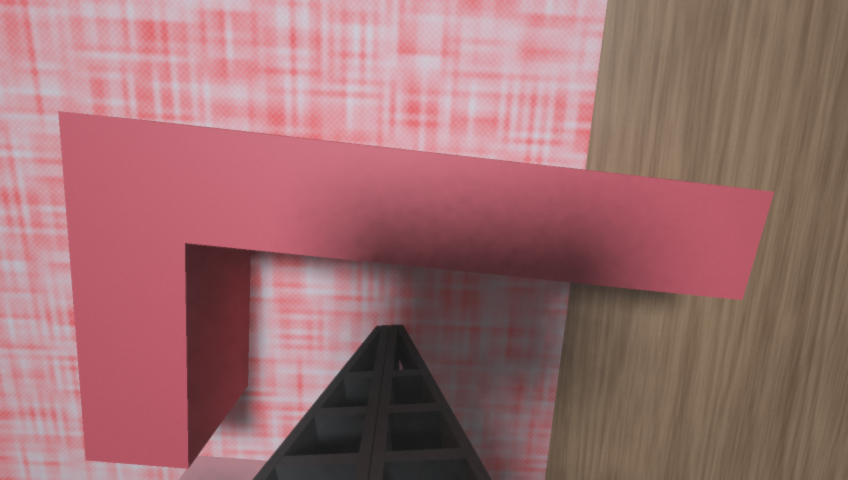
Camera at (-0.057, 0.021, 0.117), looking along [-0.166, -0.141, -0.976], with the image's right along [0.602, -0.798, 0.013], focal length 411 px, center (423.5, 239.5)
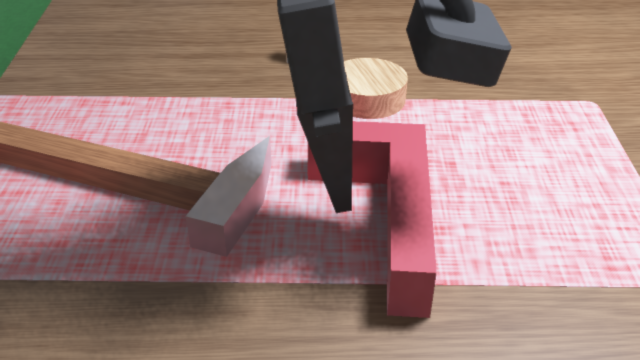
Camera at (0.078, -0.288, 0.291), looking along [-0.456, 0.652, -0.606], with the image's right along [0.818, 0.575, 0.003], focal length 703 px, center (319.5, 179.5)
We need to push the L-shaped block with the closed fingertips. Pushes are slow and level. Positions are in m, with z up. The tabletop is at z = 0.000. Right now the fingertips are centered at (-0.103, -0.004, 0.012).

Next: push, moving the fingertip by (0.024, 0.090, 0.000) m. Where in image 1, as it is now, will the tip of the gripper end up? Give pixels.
(141, 51)

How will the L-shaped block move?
It slides, and turns clockwise by about 25° (seen from above).

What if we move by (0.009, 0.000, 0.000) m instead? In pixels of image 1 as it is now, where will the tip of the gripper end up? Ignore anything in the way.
(409, 316)

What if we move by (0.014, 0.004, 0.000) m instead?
(408, 293)

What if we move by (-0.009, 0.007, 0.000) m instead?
(351, 350)

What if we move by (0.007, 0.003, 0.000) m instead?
(394, 315)
